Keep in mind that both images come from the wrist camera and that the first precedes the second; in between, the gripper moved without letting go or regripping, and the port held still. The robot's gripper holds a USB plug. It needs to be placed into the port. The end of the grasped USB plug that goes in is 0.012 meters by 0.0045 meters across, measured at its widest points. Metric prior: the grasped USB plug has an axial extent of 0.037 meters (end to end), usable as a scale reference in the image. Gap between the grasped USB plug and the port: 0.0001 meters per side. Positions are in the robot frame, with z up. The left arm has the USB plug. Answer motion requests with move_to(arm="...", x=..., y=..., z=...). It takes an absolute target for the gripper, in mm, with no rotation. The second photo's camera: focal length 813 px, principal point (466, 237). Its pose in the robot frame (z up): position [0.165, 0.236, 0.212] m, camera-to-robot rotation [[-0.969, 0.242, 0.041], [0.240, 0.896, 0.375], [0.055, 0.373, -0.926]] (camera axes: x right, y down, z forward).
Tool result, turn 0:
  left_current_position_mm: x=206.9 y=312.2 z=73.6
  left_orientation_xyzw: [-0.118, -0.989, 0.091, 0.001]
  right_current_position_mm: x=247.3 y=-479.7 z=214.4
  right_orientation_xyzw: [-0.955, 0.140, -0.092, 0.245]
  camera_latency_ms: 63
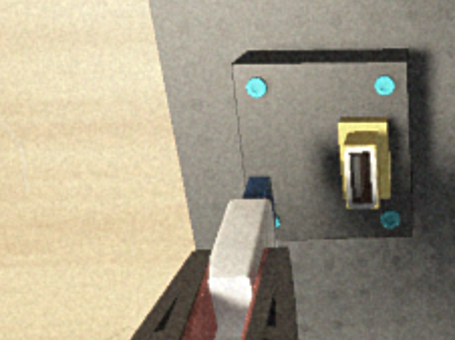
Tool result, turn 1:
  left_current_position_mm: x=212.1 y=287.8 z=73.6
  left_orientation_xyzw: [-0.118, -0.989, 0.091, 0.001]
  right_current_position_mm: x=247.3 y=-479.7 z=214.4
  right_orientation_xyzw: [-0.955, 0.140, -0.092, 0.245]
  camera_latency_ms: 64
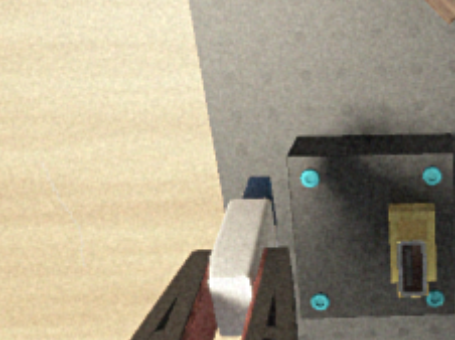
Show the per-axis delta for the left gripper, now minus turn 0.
x=5.2 y=-24.4 z=0.0
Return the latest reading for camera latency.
64 ms
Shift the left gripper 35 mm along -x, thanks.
move_to(arm="left", x=177.1, y=287.8, z=73.6)
